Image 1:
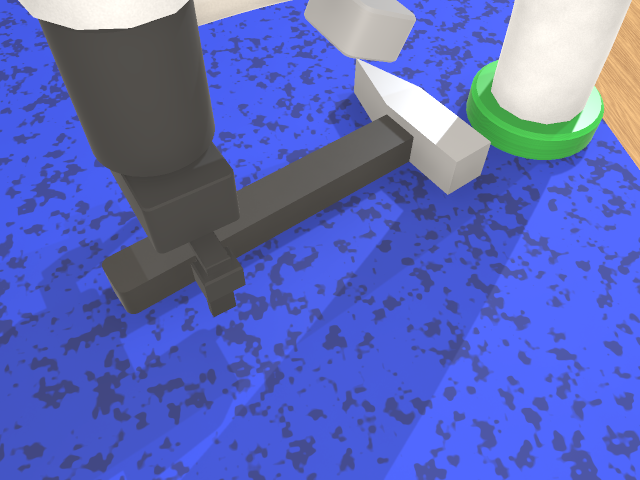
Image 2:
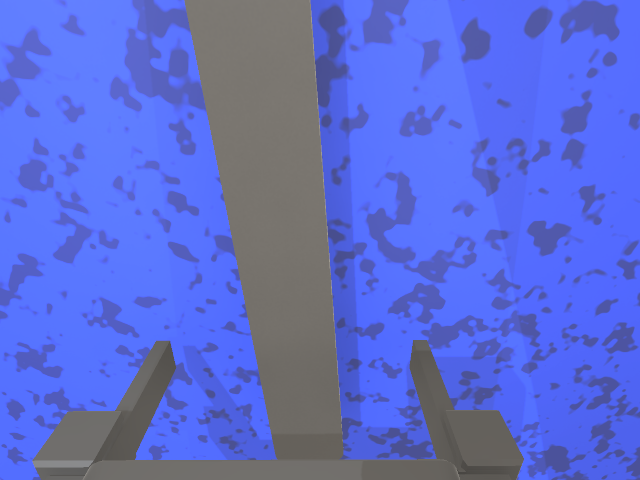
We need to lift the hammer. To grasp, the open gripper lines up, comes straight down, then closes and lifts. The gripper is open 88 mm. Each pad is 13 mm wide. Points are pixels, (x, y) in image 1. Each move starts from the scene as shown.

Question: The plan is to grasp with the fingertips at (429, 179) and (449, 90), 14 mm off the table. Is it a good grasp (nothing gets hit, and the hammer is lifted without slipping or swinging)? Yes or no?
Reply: No

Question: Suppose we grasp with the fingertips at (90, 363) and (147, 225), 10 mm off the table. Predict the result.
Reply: It slips out as the fingers close.

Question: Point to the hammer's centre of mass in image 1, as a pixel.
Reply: (405, 135)
